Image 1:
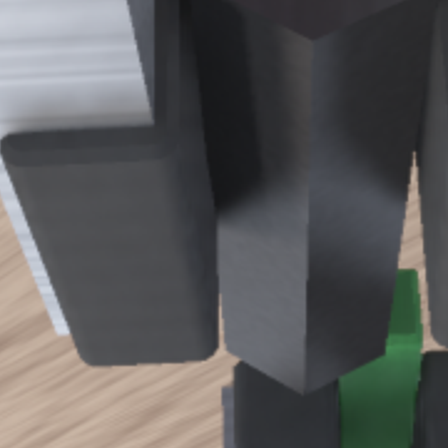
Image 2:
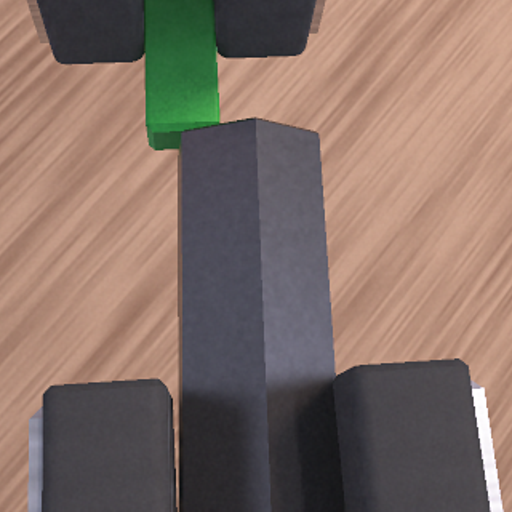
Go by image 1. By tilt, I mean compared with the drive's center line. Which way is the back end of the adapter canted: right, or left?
It's canted right.

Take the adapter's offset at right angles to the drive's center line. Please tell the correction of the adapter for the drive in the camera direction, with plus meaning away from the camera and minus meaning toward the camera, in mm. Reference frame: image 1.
+1 mm

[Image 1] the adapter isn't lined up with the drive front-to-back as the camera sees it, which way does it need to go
back, away from the camera

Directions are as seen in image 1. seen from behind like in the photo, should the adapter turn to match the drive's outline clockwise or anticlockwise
anticlockwise

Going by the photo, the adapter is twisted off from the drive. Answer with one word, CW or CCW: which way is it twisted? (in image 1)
CW

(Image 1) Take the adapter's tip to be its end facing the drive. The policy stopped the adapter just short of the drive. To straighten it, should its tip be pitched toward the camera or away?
Its tip should be pitched toward the camera.

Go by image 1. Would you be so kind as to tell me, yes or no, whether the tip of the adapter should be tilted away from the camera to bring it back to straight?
No

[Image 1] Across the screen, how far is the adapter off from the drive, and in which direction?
5 mm to the left

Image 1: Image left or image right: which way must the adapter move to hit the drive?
Image right
